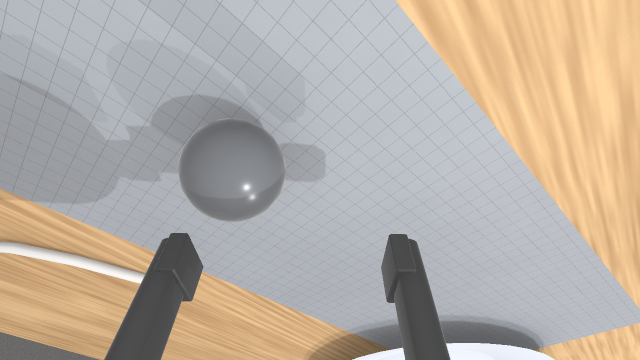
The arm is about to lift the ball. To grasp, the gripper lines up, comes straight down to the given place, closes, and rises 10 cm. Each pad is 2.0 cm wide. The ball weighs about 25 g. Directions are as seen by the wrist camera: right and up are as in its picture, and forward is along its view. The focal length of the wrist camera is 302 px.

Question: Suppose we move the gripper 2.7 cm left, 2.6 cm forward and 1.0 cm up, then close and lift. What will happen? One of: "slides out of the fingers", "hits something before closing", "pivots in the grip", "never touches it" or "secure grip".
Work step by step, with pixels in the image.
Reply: Open fingertips: (163, 216) and (316, 217)
Their height above the table: 2.3 cm
Way in: clear.
The fingers overlap it by 1.0 cm from their tips.
They meet a corner or a slope.
That's too steep for friction to hold.
Answer: slides out of the fingers

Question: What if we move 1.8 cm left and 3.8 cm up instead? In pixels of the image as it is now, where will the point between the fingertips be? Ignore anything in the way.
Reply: (243, 153)
